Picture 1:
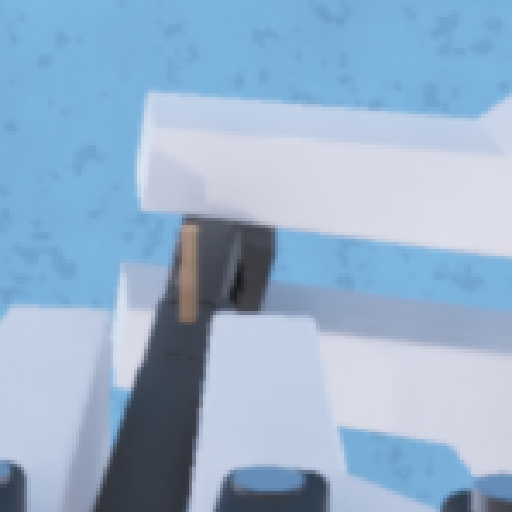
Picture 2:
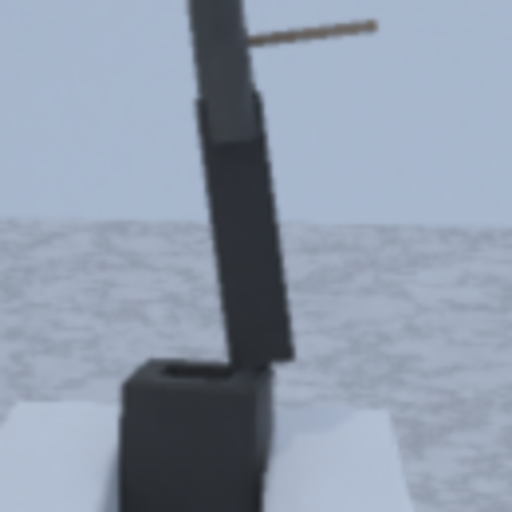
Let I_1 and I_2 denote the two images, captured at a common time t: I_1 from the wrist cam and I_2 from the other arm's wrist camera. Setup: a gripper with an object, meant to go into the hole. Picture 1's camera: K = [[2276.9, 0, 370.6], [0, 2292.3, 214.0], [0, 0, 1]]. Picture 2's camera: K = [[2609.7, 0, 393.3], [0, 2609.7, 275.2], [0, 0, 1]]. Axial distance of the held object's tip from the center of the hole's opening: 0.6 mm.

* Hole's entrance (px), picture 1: [219, 283]
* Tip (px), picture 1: [215, 241]
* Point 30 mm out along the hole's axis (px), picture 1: [208, 379]
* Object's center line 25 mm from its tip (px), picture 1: [183, 356]
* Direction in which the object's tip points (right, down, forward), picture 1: [0.05, -0.38, 0.92]
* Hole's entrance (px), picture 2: [199, 371]
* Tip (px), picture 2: [262, 362]
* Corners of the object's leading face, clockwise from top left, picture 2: [227, 363], [291, 354], [297, 361], [232, 371]
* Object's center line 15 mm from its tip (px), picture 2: [233, 145]
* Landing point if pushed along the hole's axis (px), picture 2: [261, 371]
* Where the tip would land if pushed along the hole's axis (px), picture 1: [216, 239]
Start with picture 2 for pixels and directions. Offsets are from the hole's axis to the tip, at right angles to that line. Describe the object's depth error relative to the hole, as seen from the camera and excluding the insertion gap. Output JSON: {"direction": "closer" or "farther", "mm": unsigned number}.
{"direction": "farther", "mm": 0.8}
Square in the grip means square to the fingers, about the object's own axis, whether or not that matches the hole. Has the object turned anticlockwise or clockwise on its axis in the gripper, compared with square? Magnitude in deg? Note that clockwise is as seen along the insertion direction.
0°
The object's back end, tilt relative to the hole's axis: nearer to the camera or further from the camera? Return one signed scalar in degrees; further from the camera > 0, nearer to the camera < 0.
4
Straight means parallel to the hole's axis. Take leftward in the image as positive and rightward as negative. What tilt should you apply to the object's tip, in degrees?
9°
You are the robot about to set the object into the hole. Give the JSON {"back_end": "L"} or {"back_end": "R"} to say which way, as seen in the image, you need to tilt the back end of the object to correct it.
{"back_end": "R"}
